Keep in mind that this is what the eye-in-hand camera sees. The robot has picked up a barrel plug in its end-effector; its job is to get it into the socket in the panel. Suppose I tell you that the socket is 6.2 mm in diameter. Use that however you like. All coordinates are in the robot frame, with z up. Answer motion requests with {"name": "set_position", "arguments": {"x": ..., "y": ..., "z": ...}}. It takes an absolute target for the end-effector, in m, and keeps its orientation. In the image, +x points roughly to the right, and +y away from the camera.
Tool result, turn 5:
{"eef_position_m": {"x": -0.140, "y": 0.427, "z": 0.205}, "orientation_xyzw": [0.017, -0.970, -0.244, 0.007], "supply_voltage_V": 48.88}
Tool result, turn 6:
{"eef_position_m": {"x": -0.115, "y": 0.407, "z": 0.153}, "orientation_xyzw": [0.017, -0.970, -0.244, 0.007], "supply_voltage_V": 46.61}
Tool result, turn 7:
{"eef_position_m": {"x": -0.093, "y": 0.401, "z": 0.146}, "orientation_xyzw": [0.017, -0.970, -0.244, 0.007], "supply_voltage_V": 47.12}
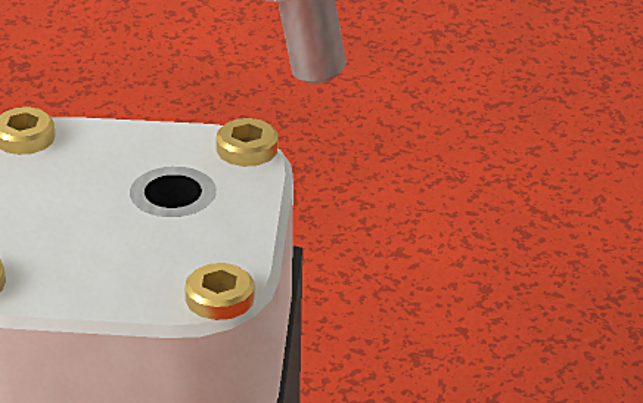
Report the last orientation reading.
[0.017, -0.970, -0.244, 0.007]
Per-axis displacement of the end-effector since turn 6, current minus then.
{"x": 0.022, "y": -0.006, "z": -0.007}
